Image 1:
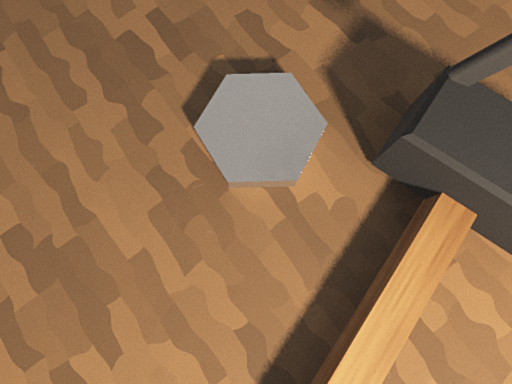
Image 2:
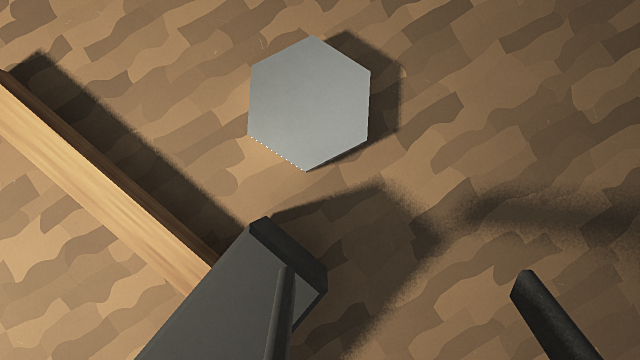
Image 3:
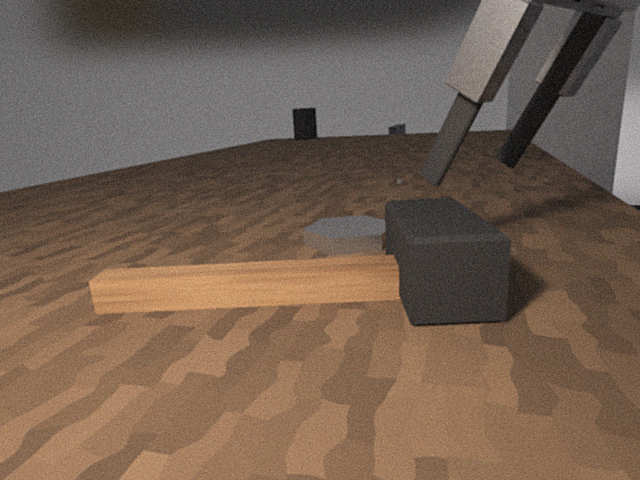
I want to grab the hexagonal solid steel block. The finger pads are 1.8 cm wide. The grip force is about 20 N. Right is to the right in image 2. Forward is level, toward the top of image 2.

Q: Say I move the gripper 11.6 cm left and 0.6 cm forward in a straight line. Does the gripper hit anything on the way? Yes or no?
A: No
